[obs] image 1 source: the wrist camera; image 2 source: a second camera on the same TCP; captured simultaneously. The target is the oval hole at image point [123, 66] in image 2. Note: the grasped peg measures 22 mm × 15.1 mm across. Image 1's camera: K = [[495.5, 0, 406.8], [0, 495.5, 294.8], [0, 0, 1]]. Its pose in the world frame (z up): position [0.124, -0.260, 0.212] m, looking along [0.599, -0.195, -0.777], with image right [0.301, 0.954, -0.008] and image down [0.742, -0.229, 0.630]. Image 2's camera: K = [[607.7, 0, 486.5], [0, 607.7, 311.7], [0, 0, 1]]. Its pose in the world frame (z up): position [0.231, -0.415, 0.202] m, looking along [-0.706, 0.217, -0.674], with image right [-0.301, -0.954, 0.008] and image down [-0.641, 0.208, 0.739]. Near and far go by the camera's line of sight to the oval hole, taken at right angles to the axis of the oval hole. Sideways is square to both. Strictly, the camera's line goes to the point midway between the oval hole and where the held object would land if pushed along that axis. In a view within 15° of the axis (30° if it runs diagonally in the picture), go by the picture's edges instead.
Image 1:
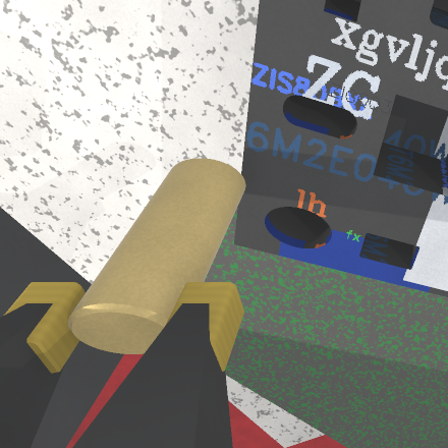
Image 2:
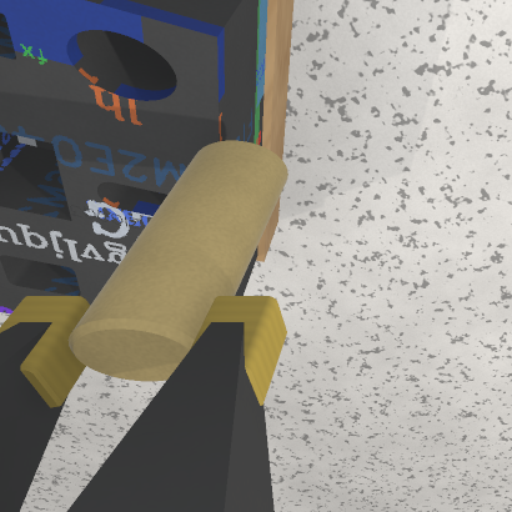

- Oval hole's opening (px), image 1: [298, 228]
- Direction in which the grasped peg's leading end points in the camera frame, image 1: [0.00, -0.69, 0.73]
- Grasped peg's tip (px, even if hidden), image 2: [242, 167]
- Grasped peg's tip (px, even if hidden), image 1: [208, 179]
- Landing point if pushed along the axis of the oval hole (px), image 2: [250, 149]

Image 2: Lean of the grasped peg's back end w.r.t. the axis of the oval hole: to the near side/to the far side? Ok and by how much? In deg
Near side, 3 degrees
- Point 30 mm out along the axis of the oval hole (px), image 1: [279, 284]
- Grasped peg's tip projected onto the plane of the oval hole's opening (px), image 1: [216, 168]
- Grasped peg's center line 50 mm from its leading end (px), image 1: [142, 298]
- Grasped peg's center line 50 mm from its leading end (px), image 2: [160, 312]

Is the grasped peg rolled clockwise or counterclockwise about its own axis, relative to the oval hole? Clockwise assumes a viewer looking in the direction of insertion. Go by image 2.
Counterclockwise
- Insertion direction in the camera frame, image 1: [0.01, -0.63, 0.78]

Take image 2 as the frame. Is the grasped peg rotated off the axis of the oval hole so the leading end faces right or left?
Right

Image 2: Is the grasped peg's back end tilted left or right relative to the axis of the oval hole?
Left
